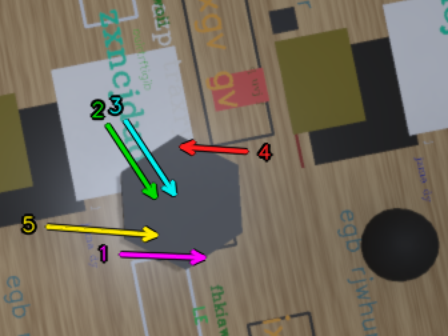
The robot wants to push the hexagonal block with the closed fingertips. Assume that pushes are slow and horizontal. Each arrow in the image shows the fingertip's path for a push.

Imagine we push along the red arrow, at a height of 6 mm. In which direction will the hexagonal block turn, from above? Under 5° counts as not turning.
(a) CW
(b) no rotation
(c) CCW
c
